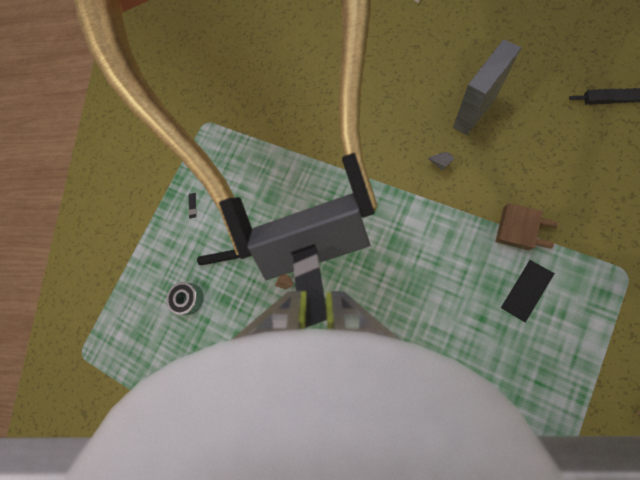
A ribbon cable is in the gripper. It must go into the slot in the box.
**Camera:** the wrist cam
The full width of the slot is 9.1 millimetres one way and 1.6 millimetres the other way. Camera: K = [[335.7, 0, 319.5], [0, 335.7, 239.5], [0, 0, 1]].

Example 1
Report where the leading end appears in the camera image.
[304, 252]

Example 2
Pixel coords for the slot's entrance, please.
[303, 250]

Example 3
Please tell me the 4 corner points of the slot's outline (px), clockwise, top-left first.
[290, 252], [314, 244], [316, 248], [292, 256]

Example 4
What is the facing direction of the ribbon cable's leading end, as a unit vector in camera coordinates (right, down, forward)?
[-0.11, -0.63, 0.76]

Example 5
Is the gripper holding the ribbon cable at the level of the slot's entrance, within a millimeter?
No

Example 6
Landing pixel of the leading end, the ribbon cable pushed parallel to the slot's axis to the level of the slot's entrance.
[304, 246]

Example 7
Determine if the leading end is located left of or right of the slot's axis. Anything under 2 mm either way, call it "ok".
ok

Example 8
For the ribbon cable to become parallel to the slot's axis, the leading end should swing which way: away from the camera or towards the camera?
Away

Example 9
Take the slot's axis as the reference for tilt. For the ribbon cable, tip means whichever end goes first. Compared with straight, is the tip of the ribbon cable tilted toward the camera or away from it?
The tip is tilted 12° toward the camera.

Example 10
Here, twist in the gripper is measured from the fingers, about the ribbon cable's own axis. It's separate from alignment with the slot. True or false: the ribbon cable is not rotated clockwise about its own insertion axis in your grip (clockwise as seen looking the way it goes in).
True

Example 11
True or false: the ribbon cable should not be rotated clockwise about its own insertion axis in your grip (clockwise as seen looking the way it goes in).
False

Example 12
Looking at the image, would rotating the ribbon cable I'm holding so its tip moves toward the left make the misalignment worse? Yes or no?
Yes

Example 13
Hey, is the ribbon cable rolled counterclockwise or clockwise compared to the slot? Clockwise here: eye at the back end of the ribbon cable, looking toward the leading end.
Counterclockwise

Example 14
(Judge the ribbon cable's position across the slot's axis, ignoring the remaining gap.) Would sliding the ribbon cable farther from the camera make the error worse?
No
